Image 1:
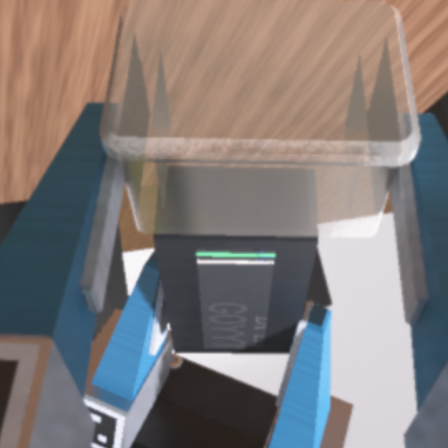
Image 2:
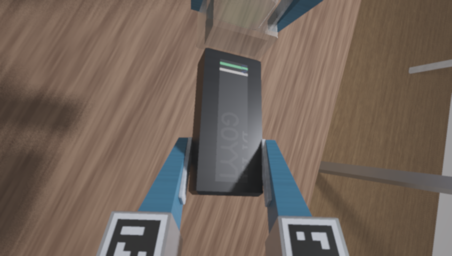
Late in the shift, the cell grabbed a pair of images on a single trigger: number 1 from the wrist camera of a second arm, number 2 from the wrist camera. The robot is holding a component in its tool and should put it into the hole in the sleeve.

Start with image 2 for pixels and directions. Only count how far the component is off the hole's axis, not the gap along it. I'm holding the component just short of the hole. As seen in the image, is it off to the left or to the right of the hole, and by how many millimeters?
To the left, 3.2 mm

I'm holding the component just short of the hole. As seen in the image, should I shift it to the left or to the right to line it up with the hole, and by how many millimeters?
To the right, 3.2 mm

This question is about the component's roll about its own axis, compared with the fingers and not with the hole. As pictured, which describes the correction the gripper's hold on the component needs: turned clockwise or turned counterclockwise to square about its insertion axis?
It needs to be turned counterclockwise.

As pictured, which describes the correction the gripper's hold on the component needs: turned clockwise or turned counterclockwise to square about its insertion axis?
It needs to be turned counterclockwise.

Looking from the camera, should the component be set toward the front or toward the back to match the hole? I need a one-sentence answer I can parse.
It should be set toward the back.

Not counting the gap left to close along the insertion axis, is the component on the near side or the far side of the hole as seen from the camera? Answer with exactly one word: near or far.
near

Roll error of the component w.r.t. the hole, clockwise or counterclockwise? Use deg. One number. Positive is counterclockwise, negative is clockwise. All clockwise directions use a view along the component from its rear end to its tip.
0

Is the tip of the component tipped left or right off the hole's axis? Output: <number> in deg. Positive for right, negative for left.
1
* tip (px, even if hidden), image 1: [237, 198]
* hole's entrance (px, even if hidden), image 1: [257, 169]
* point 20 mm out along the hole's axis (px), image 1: [255, 228]
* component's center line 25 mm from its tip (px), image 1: [235, 260]
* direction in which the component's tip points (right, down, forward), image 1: [0.03, -0.63, -0.78]
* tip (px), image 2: [228, 60]
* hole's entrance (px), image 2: [235, 42]
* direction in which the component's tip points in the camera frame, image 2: [0.03, -0.96, 0.29]
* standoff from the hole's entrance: 0.0102 m
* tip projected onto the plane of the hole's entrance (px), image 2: [229, 41]
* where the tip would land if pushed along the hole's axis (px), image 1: [236, 166]

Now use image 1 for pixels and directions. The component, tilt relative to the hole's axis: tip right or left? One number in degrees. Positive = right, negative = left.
1

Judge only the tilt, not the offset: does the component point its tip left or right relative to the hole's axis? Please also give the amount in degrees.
1° right

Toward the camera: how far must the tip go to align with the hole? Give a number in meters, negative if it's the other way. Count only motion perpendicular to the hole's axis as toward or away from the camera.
0.0006

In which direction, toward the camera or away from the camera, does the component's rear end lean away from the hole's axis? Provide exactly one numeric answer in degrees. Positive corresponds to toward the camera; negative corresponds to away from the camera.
0

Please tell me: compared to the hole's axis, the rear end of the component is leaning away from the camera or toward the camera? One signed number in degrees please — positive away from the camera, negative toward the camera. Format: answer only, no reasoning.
0
